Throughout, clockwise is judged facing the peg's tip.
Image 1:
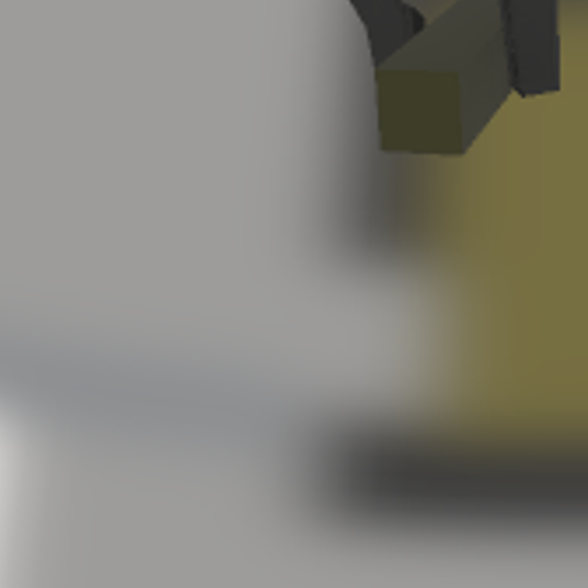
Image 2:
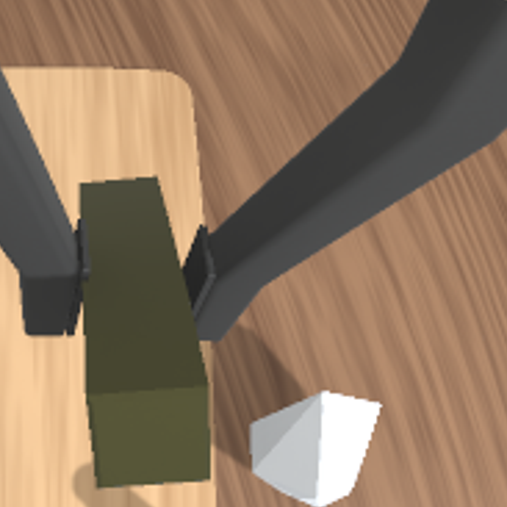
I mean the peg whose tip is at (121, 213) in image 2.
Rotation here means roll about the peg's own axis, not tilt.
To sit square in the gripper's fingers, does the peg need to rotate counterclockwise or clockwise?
counterclockwise
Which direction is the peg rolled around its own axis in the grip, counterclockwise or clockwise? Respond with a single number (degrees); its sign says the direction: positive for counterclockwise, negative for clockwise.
-11
